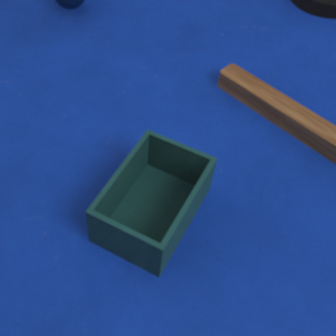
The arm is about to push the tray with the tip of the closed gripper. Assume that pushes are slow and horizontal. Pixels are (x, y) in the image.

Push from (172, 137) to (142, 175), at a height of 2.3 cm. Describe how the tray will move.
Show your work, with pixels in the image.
In the image, it goes mostly down.
The center of mass is at (152, 202). Projected to the push's height, it's at (153, 197).
The push's line passes left of the center of mass.
Pushing down, left of the center of mass, turns it counterclockwise.
Answer: It slides, and turns counterclockwise by about 25° (seen from above).
